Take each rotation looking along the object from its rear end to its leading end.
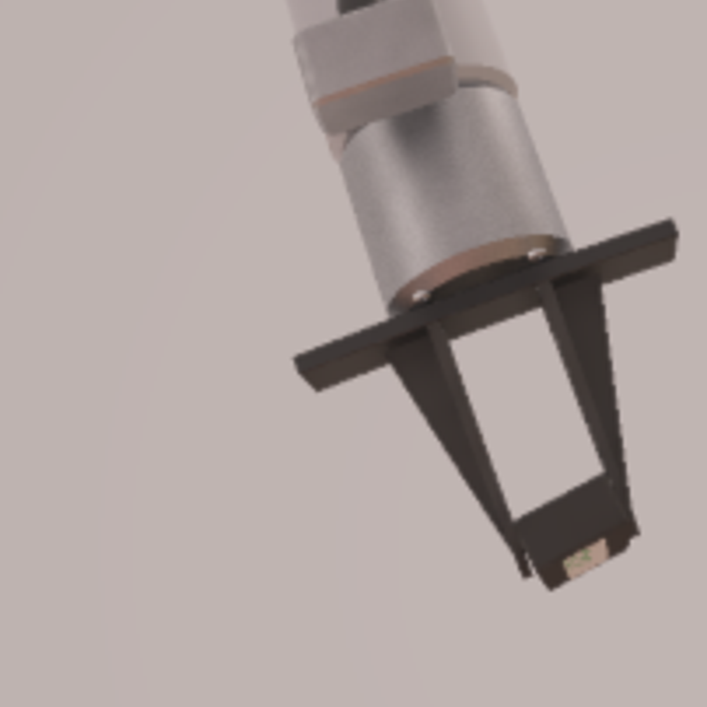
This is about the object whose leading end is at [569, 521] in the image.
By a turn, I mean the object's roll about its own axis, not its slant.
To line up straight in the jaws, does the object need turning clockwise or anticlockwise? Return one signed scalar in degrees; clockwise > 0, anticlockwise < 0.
-7.6
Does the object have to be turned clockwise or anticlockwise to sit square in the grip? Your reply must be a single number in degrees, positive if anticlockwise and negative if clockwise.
7.6
